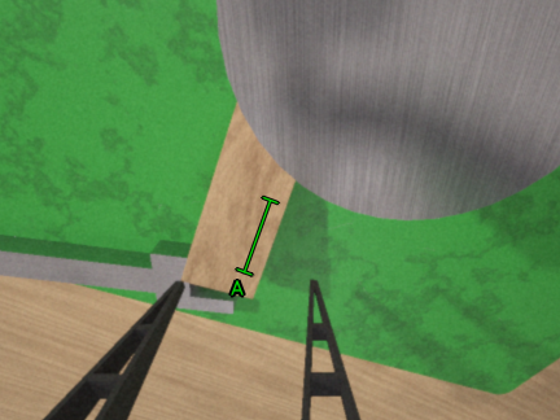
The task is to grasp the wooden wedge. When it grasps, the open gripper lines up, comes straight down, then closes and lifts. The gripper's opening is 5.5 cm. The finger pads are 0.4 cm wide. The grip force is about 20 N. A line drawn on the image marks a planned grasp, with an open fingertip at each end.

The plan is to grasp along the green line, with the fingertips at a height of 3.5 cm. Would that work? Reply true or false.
false
